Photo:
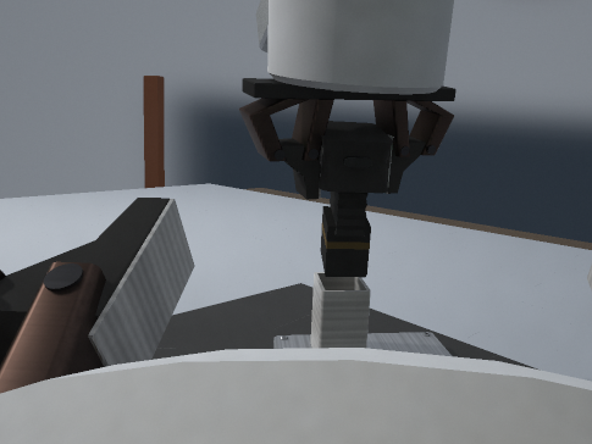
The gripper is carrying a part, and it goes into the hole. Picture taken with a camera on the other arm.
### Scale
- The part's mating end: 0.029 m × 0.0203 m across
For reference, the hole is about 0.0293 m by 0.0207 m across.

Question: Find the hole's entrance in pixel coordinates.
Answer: (341, 281)
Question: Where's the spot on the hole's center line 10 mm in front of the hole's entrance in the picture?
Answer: (342, 262)
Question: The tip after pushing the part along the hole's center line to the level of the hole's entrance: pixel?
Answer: (341, 282)
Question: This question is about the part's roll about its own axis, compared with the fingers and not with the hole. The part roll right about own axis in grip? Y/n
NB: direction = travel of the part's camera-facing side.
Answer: No
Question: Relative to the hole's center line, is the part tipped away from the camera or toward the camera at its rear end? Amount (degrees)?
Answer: Toward, 9°
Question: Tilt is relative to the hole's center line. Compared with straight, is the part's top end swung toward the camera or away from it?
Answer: The top end is swung toward the camera.
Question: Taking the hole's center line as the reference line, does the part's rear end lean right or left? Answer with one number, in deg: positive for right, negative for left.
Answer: 1
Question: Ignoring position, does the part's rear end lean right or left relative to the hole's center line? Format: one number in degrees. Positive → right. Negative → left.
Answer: 1
